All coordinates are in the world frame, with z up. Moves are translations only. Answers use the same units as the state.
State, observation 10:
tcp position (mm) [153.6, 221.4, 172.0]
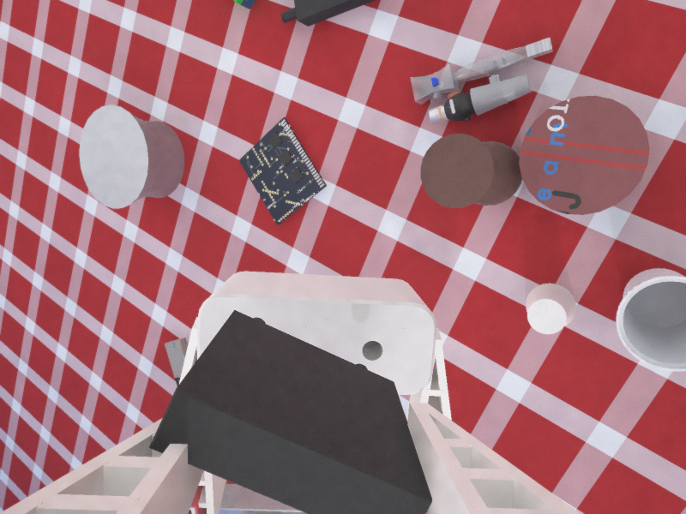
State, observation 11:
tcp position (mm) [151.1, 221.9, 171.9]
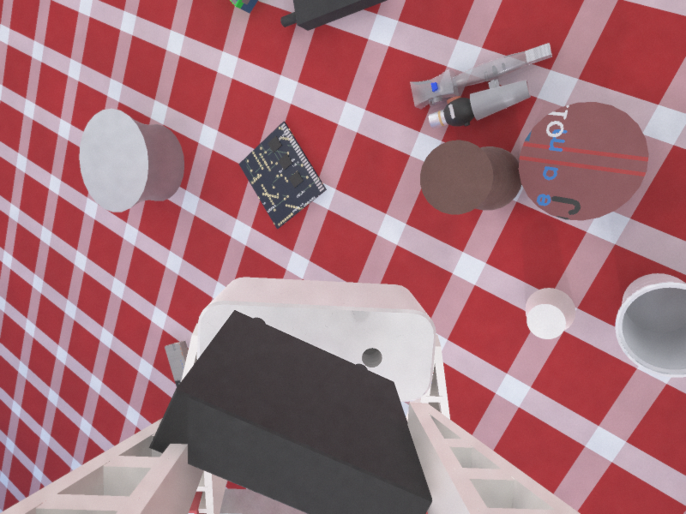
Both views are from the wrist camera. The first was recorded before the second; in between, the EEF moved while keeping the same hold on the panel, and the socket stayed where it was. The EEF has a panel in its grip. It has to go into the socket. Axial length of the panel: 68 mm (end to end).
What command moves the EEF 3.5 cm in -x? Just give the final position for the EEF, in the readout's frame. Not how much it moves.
[116.1, 221.9, 171.9]
